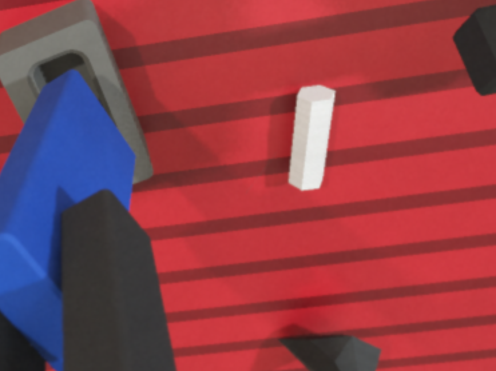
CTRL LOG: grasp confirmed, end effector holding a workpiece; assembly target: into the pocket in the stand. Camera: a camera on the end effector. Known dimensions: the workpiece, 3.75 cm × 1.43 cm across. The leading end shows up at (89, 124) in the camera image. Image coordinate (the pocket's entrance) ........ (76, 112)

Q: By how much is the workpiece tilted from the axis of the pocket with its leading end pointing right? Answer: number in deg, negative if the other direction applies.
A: 9
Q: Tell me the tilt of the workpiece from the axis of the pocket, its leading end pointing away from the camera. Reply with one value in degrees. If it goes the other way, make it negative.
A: 5
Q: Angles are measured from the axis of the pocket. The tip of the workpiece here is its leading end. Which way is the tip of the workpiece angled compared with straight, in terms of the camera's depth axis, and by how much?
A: Away from the camera, 5°
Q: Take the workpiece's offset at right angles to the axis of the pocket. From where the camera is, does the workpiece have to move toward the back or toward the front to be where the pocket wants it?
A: back
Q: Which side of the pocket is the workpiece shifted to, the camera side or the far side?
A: The camera side, 3.8 mm.
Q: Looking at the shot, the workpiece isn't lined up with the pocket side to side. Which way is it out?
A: Right
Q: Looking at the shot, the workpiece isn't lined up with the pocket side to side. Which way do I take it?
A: Left
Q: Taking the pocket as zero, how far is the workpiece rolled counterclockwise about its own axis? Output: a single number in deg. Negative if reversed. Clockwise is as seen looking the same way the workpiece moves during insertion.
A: 13
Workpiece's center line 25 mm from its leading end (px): (79, 160)
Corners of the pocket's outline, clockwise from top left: (28, 71), (79, 51), (120, 149), (74, 166)
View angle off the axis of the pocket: 29°
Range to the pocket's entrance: 20.9 cm
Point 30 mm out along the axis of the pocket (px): (79, 158)
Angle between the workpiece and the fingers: 11°
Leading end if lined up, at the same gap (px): (78, 135)
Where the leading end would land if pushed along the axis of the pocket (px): (87, 101)
